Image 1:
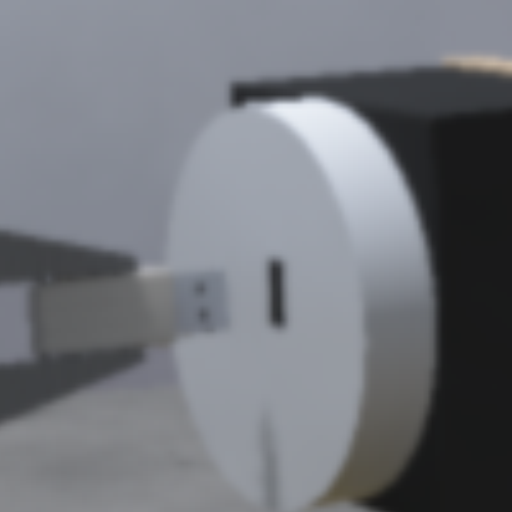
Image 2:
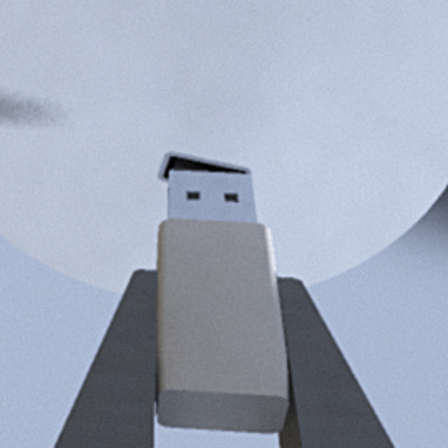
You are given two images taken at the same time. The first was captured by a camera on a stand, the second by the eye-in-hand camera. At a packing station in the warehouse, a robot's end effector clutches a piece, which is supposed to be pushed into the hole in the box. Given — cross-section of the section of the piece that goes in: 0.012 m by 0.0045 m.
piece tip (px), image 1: (224, 299)
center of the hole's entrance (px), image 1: (276, 293)
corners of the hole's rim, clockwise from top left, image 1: (269, 260), (282, 263), (283, 327), (270, 323)
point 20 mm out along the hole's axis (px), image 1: (187, 305)
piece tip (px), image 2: (209, 183)
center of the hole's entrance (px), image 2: (204, 174)
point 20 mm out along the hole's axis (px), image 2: (204, 269)
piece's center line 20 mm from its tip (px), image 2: (214, 282)
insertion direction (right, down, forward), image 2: [0.09, -0.68, 0.72]
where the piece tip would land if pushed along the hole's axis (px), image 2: (209, 145)
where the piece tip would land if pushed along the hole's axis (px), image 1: (261, 294)
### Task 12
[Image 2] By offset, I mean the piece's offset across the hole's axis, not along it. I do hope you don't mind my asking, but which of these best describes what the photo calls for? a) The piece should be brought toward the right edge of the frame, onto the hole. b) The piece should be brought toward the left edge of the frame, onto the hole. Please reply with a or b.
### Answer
b
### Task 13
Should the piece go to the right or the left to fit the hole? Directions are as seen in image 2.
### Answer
It should go to the left.
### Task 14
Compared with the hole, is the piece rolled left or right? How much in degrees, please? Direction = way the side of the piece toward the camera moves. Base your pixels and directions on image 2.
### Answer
left, 11°
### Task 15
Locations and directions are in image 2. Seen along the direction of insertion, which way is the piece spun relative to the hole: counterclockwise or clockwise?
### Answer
It's spun counterclockwise.
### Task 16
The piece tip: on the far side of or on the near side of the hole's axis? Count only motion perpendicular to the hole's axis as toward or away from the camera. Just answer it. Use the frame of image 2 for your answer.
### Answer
near side
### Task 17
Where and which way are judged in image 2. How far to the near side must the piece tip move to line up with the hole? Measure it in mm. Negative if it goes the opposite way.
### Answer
-6
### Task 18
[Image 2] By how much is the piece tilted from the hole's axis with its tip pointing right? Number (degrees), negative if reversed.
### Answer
-2
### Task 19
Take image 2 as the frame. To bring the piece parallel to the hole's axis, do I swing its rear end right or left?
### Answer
left
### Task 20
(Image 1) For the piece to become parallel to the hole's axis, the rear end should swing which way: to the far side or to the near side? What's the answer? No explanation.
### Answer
near side
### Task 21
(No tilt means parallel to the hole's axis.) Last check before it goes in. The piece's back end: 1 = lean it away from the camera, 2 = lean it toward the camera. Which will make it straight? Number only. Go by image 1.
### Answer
2
